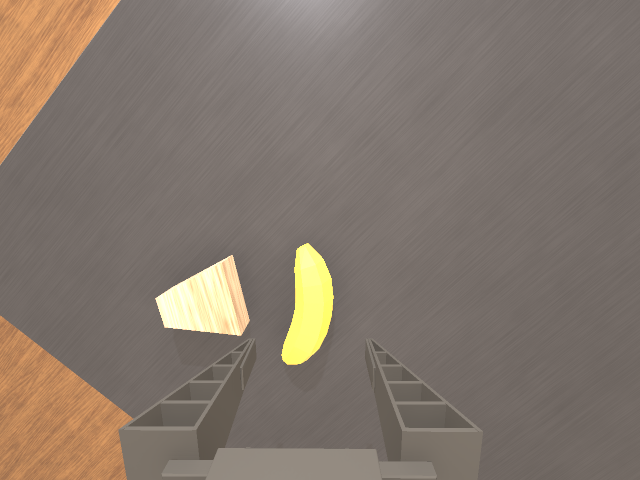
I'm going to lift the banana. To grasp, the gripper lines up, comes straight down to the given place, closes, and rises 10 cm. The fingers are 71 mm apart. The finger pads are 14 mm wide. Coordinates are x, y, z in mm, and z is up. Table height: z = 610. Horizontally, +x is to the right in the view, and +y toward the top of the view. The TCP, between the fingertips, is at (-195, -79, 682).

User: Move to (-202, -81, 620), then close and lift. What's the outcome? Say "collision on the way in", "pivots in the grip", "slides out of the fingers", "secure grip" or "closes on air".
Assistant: secure grip
